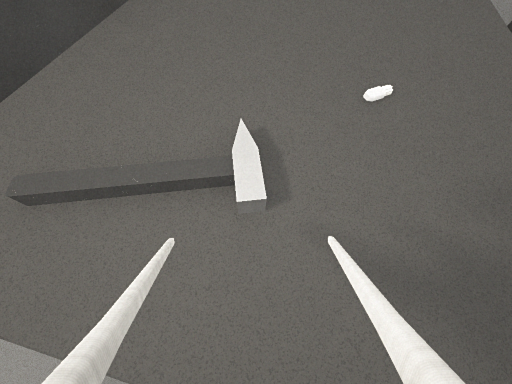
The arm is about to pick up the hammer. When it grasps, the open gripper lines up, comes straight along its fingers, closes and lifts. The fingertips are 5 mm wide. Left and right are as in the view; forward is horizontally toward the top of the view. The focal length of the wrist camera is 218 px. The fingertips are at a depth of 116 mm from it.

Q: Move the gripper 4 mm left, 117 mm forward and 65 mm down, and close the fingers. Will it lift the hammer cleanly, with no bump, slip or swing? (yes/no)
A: yes

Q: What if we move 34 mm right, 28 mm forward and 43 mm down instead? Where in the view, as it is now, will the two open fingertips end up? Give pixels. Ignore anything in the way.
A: (243, 221) and (349, 220)

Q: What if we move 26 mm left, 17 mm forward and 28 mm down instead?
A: (153, 228) and (273, 226)
